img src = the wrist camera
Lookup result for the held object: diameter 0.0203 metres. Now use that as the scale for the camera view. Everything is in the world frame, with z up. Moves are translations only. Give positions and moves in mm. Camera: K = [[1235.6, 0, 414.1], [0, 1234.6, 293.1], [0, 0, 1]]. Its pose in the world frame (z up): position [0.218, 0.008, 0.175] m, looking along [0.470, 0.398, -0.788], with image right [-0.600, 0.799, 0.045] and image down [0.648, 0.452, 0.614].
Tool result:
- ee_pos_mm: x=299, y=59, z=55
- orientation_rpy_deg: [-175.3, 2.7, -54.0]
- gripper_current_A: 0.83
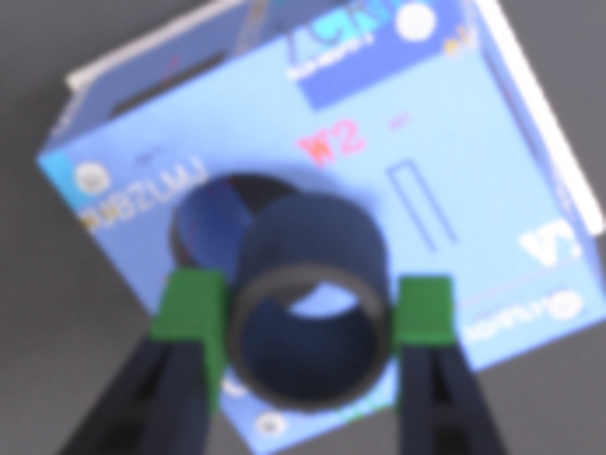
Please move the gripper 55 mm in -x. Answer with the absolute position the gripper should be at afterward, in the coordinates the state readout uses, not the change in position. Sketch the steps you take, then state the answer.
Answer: Now at x=299, y=59, z=55
Move by x=-55, y=0, z=0
x: 299 - 55 = 244
y: 59 + 0 = 59
z: 55 + 0 = 55
Answer: x=244, y=59, z=55
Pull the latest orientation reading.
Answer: [-175.3, 2.7, -54.0]
